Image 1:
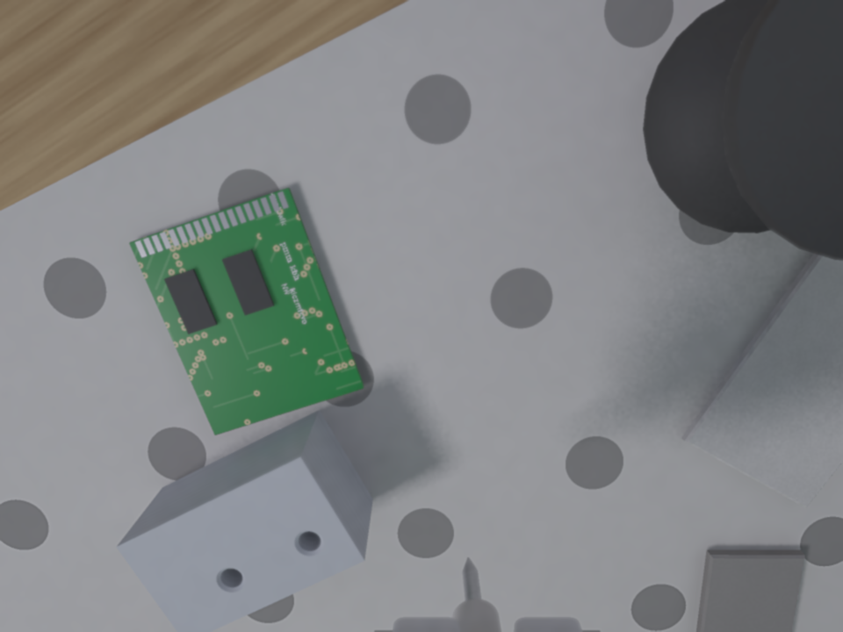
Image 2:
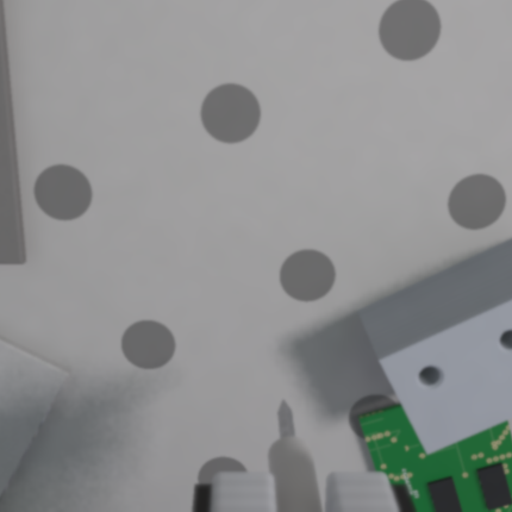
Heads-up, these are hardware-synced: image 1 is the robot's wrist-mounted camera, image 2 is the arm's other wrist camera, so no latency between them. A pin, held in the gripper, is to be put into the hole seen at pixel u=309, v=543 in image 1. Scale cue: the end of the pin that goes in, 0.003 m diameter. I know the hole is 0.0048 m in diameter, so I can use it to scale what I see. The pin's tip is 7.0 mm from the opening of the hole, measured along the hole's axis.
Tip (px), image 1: (468, 558)
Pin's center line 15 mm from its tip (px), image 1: (474, 609)
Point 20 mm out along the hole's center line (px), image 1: (290, 607)
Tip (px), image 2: (283, 400)
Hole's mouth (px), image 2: (430, 377)
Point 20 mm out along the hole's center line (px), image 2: (462, 434)
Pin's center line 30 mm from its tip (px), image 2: (296, 506)
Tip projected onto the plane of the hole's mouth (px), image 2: (281, 382)
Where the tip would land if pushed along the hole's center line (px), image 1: (466, 538)
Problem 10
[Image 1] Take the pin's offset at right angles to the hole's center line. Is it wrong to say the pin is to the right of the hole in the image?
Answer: No
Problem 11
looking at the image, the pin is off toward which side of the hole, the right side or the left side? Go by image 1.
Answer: the right side
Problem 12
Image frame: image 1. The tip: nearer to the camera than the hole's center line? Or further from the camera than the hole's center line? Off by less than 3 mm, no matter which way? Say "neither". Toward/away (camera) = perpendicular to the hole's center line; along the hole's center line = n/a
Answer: Nearer
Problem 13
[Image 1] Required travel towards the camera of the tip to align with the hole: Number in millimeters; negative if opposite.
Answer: -4
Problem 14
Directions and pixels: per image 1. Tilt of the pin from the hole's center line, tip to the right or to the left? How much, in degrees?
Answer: 0 degrees
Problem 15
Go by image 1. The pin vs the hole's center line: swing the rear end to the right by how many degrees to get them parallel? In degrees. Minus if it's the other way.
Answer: 0
